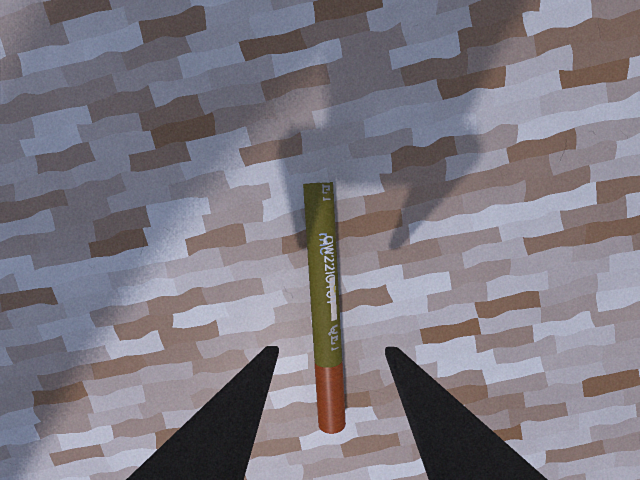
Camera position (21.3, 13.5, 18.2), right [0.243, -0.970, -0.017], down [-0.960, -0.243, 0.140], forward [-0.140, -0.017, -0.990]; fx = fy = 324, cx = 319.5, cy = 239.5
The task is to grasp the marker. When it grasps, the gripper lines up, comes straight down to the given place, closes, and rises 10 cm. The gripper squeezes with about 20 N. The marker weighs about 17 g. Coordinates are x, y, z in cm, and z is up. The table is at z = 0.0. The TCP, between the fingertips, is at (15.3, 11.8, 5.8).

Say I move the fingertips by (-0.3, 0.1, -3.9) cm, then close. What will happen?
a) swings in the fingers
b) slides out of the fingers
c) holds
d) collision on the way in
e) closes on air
e

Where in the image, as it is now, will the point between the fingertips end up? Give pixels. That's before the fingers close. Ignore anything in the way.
(327, 320)
